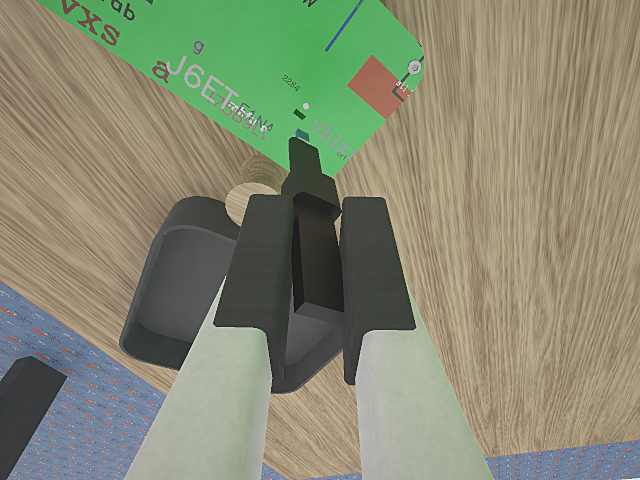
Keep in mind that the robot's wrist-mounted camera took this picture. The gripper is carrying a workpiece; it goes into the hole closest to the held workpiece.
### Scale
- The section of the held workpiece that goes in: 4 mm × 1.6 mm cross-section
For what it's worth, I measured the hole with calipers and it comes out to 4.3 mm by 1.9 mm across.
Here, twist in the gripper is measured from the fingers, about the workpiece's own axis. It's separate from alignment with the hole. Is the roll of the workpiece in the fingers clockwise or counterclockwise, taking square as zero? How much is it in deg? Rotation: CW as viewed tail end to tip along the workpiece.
clockwise, 30°
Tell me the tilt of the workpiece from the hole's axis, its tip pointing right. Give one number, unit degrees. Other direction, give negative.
-6
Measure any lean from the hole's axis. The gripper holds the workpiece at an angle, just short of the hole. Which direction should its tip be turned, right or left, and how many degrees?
Right, 6 degrees
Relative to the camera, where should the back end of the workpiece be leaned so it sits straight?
Toward the camera
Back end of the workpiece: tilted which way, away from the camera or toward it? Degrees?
Away from the camera, 3°
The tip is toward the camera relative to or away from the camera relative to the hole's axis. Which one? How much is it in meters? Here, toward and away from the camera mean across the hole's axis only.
away, 0.0002 m
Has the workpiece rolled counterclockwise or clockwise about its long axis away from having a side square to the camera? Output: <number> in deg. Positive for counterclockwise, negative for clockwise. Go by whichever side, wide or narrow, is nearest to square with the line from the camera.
-36
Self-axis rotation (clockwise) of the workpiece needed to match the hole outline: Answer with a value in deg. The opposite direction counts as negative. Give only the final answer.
7
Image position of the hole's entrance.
[299, 114]
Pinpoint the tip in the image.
[301, 132]
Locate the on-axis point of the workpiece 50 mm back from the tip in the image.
[314, 241]
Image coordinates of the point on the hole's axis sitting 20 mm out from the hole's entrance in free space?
[296, 138]
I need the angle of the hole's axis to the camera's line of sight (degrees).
20°
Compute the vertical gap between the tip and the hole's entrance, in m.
0.0149 m
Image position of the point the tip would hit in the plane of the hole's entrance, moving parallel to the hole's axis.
[303, 115]
